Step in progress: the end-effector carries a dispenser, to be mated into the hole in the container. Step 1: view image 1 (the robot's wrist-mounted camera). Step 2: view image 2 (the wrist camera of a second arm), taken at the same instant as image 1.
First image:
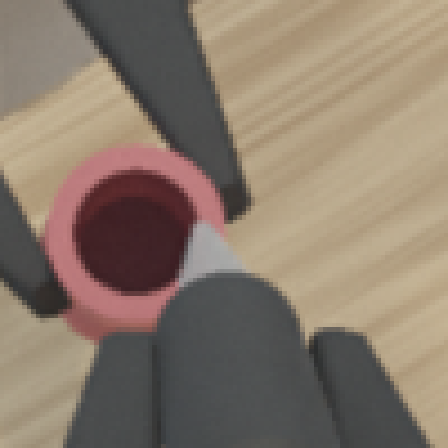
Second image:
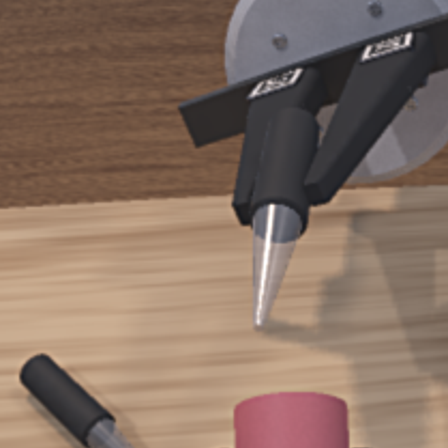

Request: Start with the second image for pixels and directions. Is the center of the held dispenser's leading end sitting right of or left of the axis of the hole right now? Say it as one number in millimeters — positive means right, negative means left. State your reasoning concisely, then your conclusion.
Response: Tip at (258, 328), hole at (290, 409)
Gap along the axis ≈ 17.4 mm
Pushed straight in, it lands at (260, 416)
Its miss has a component of 30.9 px left
Scale that way ≈ 5.51 px/mm
Offset = 30.9 / 5.51 = 5.6 mm
So: -5.6

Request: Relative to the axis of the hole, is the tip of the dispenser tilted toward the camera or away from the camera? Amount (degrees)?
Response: toward, 21 degrees

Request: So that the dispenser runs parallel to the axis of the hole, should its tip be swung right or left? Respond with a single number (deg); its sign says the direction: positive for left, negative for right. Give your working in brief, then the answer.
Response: Tip at (258, 328)
50 mm back along its center line: (286, 171)
If it were straight, that would be at (253, 114)
The difference has a component of 31.6 px right
At about 4.42 px/mm, that's 31.6 / 4.42 = 7.1 mm
Its back end leans asin(7.1 / 50) = 8° that way, so its tip points left
So: -8

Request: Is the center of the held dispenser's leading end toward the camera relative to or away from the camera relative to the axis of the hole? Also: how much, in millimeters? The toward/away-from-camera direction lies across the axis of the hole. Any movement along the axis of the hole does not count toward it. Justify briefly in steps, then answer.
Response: Tip at (258, 328), hole at (290, 409)
Gap along the axis ≈ 17.4 mm
Pushed straight in, it lands at (260, 416)
Its miss has a component of 6.3 px away from the camera
Scale that way ≈ 1.55 px/mm
Offset = 6.3 / 1.55 = 4.1 mm
So: away, 4.1 mm
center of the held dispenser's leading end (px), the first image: (203, 231)
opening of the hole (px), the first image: (136, 232)
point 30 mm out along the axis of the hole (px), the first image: (140, 206)
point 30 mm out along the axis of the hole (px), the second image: (285, 258)
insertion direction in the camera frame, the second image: [0.00, 0.89, -0.45]
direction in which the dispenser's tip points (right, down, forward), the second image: [-0.17, 0.67, -0.73]
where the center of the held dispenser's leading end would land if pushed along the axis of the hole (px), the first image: (195, 244)

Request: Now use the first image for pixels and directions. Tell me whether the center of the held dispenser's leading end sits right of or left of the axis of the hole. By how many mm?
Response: right, 6.8 mm

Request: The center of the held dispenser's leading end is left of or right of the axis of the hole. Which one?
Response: right

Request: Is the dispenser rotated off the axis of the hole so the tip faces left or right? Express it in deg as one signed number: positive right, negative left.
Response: -1
